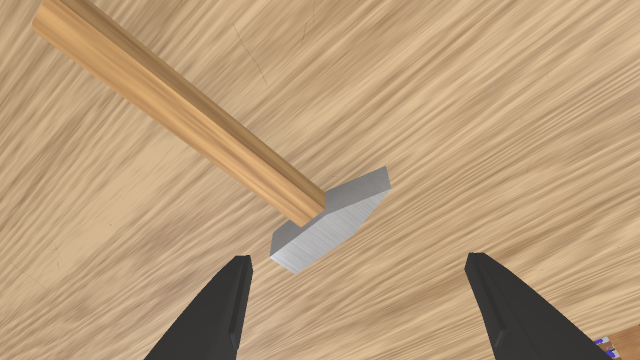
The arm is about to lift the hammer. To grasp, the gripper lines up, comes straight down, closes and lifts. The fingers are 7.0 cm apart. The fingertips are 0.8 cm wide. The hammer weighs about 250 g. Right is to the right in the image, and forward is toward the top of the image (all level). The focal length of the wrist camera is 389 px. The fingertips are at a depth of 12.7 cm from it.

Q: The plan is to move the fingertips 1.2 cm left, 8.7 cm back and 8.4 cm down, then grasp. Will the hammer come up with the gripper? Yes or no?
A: No

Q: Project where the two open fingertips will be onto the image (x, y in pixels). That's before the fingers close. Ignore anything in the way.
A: (266, 257) and (376, 256)
